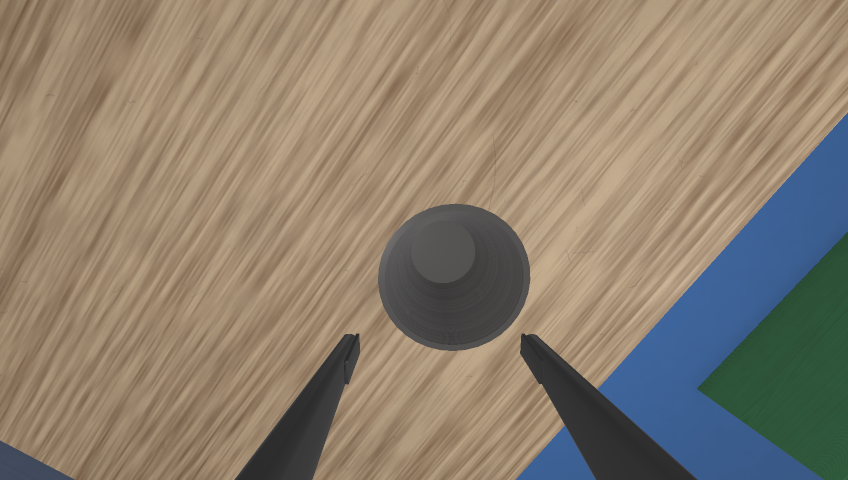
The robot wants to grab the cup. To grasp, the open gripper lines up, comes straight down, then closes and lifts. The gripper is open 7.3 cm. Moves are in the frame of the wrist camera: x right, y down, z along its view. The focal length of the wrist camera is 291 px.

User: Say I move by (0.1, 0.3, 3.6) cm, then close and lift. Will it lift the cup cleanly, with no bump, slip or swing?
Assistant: No

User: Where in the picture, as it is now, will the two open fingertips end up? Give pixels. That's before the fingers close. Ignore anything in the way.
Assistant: (375, 326) and (501, 327)

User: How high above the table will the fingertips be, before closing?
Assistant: 6.4 cm
